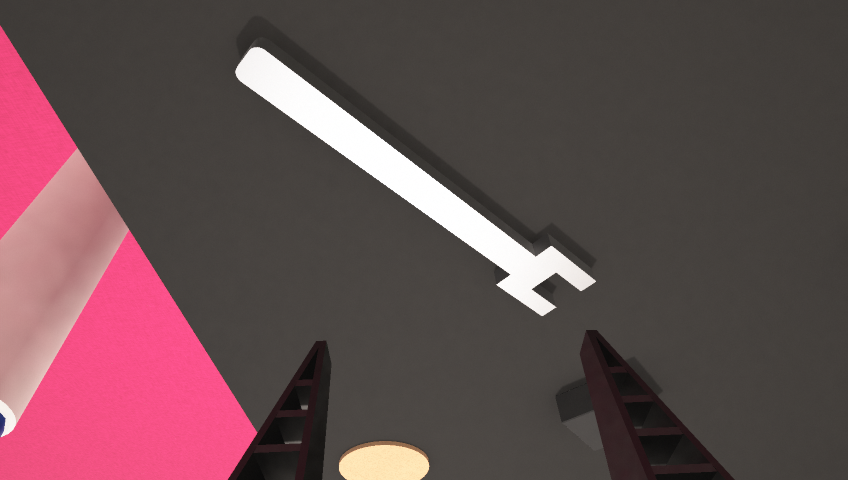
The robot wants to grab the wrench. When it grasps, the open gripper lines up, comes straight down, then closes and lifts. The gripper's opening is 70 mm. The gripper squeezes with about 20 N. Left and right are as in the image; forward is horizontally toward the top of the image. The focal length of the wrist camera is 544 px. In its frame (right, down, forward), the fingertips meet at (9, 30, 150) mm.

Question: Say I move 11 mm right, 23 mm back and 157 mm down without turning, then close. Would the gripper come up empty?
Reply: Yes

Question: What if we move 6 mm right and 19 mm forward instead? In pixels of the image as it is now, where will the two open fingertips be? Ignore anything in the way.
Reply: (346, 304) and (622, 293)

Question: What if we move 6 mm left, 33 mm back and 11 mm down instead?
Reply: (324, 388) and (536, 379)

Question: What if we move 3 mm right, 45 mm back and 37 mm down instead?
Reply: (361, 346) and (544, 338)

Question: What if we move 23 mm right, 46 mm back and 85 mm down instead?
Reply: (411, 261) and (566, 255)

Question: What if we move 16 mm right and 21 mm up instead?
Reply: (387, 420) and (669, 408)

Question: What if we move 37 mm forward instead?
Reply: (310, 254) and (612, 243)

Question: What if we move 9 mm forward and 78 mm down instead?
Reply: (346, 165) and (533, 159)

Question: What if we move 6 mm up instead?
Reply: (326, 370) and (588, 359)
